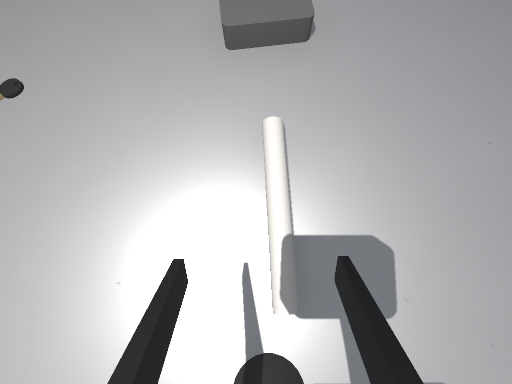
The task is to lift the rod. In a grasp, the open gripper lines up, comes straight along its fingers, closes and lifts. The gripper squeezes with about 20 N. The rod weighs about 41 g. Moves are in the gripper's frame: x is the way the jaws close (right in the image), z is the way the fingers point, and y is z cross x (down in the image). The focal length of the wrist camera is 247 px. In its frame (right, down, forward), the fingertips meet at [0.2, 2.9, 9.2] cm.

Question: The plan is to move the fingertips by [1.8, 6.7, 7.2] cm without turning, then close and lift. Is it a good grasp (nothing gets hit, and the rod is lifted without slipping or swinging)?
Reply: Yes.
